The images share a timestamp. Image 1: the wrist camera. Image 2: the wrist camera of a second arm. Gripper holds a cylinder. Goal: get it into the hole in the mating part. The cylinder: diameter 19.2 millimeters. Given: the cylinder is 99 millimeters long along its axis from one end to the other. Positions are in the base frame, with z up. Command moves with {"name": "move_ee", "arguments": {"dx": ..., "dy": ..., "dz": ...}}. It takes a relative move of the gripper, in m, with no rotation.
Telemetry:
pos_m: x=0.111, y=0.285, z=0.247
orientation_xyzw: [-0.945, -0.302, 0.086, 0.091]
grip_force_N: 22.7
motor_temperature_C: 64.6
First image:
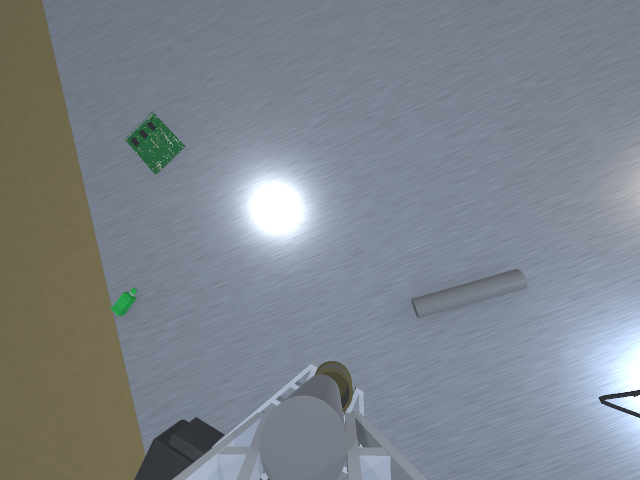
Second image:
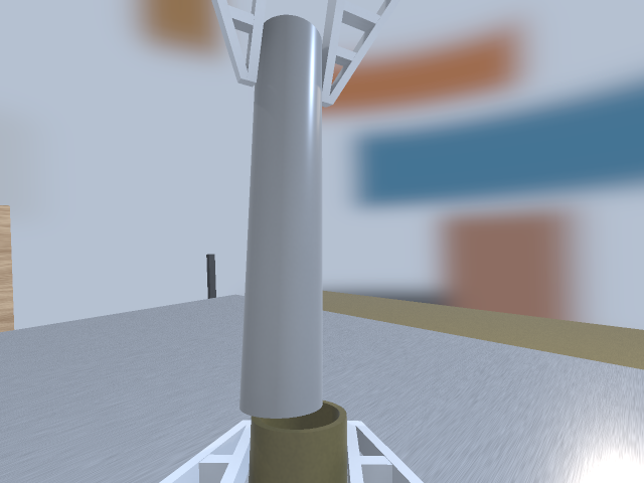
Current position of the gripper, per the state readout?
x=0.111, y=0.285, z=0.247
